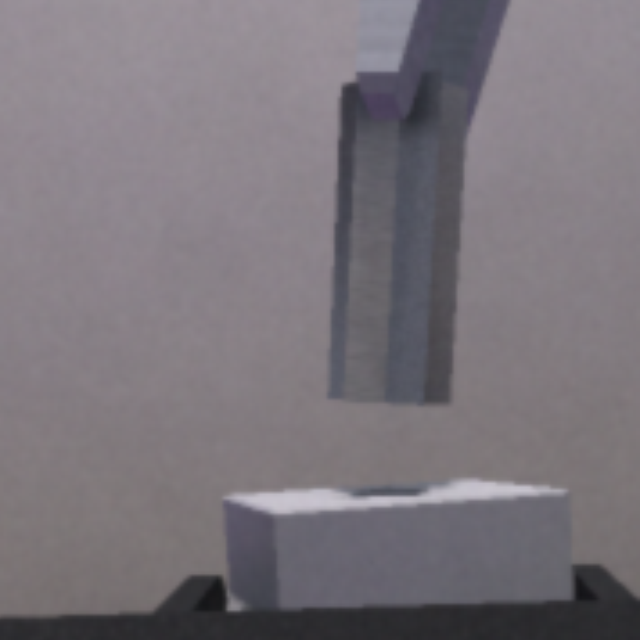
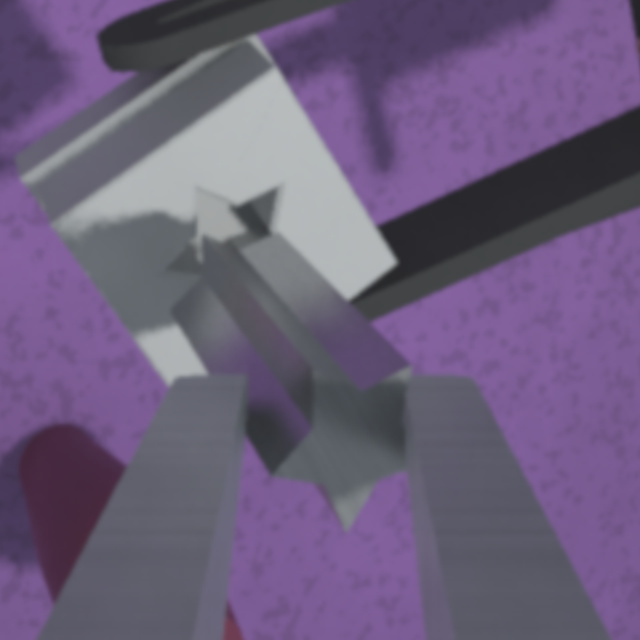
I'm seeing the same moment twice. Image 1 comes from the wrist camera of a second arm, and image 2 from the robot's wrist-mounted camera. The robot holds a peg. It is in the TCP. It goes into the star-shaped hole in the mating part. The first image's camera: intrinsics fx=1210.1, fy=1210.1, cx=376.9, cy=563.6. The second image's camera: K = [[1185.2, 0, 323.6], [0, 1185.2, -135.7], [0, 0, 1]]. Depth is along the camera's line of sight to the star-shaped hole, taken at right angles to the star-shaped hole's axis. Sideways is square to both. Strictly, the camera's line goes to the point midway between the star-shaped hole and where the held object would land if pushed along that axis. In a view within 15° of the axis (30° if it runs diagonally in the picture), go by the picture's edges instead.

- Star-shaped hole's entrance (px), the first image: [383, 492]
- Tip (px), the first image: [387, 402]
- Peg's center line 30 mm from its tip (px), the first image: [400, 148]
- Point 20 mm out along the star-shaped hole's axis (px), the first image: [375, 325]
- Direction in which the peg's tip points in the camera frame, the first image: [-0.05, 0.99, 0.16]
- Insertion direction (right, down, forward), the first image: [0.05, 0.99, 0.12]
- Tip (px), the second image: [235, 287]
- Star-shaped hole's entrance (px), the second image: [234, 246]
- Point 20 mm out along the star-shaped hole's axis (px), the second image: [283, 324]
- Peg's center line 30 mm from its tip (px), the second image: [325, 403]
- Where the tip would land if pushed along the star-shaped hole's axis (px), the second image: [211, 247]
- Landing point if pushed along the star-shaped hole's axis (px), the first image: [391, 490]
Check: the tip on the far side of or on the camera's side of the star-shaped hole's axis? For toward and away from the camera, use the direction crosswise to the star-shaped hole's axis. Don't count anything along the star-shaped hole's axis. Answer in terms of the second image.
Camera's side
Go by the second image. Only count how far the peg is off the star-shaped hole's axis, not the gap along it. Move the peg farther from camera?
Yes
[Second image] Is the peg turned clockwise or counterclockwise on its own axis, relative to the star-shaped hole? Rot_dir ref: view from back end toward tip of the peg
Clockwise
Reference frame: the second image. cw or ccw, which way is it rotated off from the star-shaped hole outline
cw
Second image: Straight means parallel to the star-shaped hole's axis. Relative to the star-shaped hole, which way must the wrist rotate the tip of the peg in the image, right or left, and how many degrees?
Right, 4 degrees
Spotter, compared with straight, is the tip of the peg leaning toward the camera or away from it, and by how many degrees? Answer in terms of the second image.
Away from the camera, 5°
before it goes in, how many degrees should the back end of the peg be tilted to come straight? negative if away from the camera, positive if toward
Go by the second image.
-5°
